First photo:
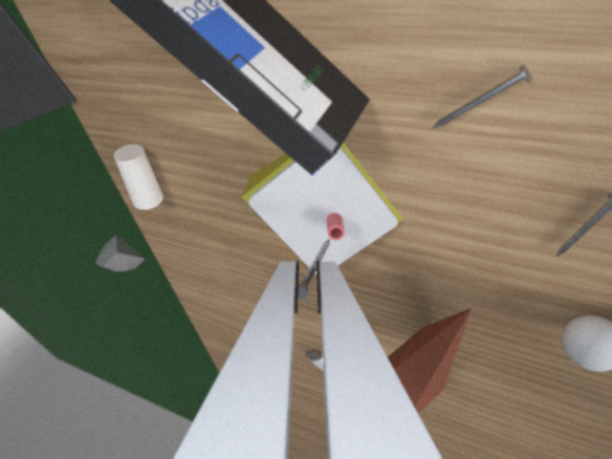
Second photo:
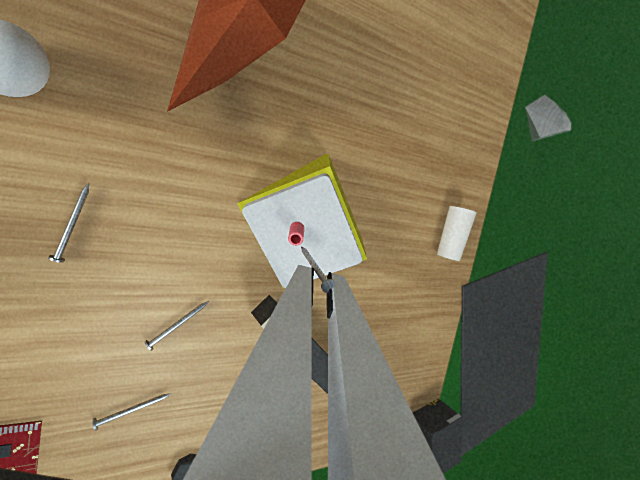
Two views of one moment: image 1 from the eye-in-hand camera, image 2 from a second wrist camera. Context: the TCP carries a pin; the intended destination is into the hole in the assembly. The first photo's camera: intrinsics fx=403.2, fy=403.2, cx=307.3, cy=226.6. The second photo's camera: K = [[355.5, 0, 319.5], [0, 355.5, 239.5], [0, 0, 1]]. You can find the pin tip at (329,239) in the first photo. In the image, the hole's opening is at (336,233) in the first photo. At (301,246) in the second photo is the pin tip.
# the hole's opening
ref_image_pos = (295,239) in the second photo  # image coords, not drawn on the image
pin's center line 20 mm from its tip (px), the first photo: (316,263)
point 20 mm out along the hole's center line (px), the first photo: (339,253)
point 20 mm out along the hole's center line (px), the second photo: (293,257)
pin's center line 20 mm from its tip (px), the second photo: (313,264)
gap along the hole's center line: 6.5 mm
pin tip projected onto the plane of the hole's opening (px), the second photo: (302,241)
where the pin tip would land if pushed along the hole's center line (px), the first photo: (328,232)
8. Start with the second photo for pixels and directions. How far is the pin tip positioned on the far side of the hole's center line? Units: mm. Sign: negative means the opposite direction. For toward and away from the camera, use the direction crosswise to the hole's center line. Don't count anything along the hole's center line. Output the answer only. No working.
+0.8
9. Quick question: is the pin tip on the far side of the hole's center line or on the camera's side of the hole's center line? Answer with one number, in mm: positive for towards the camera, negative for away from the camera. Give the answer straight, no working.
-0.8
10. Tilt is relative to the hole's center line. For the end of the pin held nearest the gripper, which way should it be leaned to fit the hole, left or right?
left
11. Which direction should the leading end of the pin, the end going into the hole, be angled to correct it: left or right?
right
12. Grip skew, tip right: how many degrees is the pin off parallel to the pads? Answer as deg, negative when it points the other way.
-19.3
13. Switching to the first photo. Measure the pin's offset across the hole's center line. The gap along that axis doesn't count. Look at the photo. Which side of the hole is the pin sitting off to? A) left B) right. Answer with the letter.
A
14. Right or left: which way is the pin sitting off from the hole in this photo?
left
